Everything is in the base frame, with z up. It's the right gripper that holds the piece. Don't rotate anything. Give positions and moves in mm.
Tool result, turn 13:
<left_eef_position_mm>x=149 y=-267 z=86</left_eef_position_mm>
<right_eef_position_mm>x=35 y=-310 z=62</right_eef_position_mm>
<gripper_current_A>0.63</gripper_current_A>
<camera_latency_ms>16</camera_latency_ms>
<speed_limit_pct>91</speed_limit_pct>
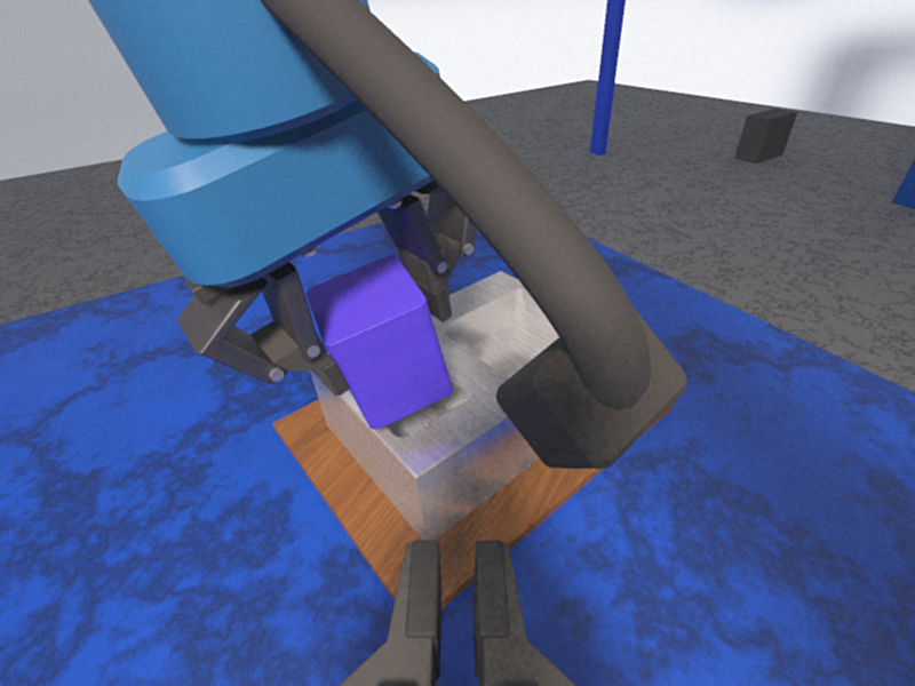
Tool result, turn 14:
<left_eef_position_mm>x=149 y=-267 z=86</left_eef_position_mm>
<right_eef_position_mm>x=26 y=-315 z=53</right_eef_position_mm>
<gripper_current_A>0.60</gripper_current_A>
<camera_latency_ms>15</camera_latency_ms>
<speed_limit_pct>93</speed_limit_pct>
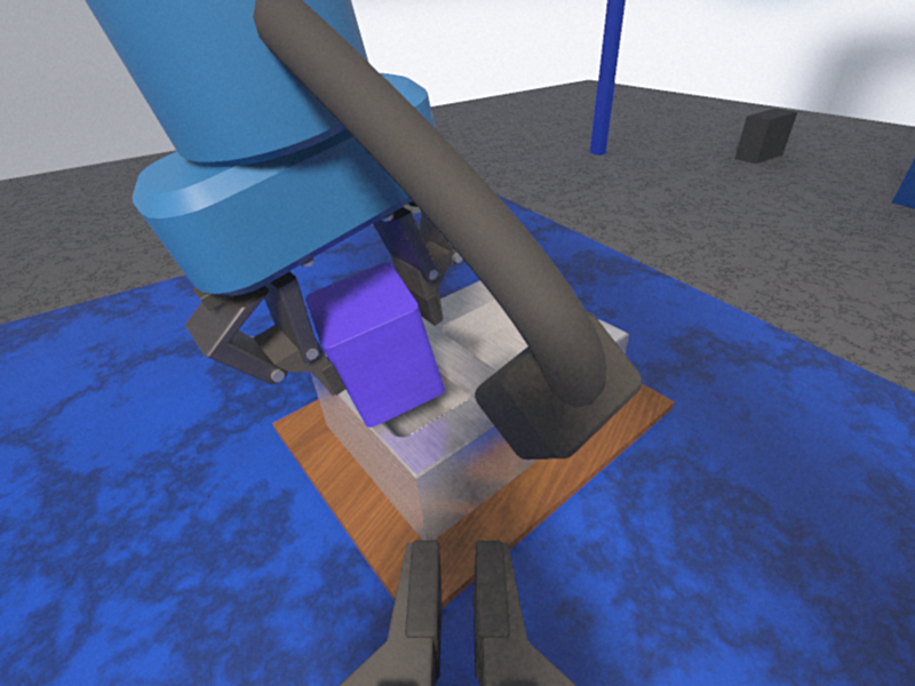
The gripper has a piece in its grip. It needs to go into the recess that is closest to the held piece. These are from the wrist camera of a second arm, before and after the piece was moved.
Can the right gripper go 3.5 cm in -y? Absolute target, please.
x=26 y=-350 z=53

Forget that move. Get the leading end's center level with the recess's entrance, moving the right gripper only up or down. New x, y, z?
x=26 y=-315 z=46
